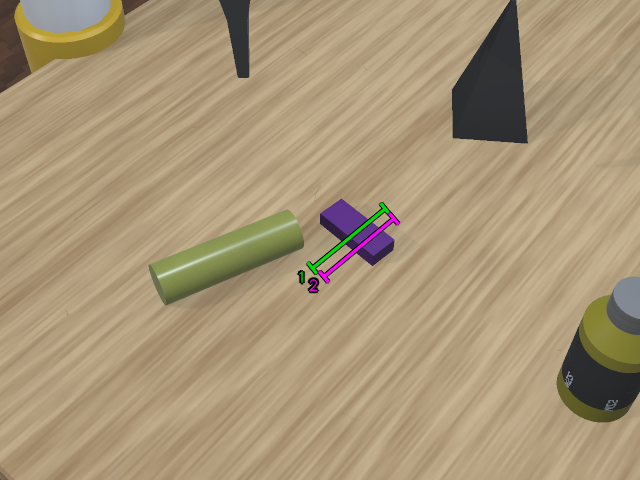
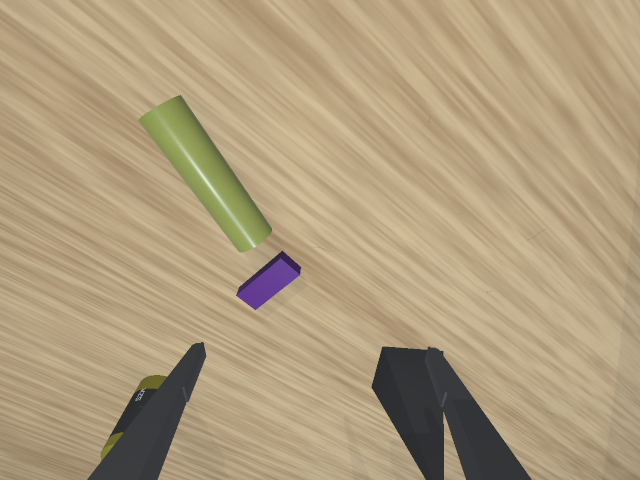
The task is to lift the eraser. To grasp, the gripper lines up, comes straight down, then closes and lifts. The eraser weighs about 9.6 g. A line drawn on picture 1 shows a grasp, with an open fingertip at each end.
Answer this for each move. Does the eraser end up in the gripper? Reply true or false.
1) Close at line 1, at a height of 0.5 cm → true
